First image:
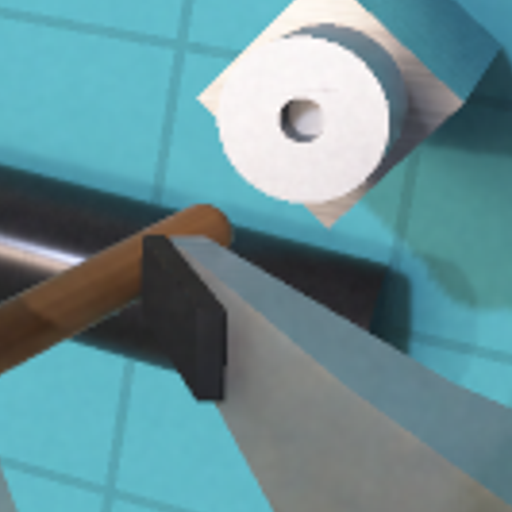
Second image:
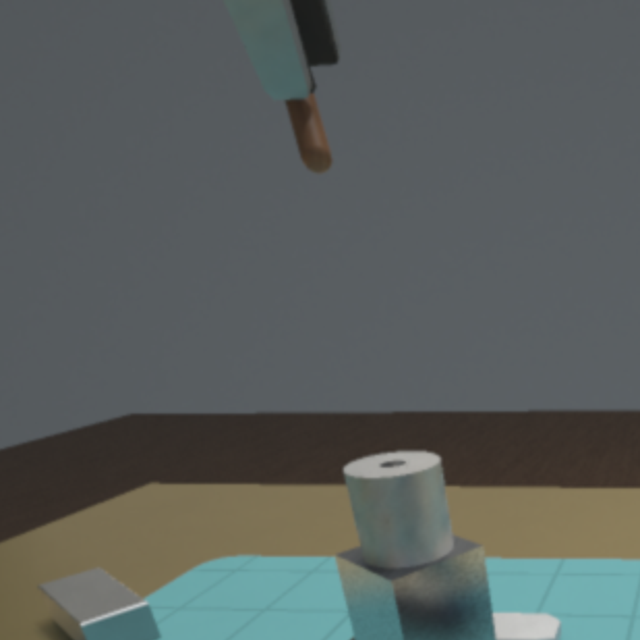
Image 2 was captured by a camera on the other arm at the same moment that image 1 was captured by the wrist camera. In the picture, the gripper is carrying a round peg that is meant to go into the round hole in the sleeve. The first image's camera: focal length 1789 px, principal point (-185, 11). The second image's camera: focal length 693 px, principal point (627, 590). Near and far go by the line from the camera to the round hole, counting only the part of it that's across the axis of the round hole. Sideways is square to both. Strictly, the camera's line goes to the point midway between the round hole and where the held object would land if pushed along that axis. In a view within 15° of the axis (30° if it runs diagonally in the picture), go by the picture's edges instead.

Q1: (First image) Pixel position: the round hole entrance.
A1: (301, 120)
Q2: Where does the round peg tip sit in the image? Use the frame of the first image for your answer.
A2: (222, 222)
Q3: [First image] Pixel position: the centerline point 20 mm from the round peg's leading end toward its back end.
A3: (55, 310)
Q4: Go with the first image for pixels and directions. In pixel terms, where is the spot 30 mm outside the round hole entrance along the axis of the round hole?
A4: (252, 159)
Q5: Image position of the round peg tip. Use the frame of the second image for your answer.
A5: (320, 169)
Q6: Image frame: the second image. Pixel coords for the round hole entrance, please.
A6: (392, 463)
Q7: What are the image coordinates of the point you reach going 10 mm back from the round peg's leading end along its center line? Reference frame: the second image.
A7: (304, 115)
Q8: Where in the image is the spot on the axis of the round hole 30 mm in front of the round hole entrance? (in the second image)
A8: (361, 303)
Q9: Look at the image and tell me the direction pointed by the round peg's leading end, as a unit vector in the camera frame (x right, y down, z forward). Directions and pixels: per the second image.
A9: [0.29, 0.95, -0.08]
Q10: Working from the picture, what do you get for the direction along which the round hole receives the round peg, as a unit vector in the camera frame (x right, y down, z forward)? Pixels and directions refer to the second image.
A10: [0.04, 0.90, 0.44]
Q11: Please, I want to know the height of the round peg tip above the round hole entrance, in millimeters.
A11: 51.0 mm
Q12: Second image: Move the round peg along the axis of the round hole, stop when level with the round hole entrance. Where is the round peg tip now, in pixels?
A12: (379, 466)
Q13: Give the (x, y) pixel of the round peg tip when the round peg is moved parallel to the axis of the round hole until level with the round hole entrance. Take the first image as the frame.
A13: (313, 140)
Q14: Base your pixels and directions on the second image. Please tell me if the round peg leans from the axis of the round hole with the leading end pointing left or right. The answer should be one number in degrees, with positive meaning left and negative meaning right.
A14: -4
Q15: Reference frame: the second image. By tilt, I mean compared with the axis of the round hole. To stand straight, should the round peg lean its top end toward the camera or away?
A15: toward
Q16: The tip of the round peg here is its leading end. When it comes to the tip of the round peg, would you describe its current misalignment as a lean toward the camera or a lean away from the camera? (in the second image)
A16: Toward
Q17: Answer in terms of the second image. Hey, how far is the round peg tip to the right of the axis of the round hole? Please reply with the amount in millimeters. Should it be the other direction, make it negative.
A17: -2.6
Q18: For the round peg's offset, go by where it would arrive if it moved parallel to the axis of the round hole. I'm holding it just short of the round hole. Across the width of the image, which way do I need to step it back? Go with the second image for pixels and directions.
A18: To the right.
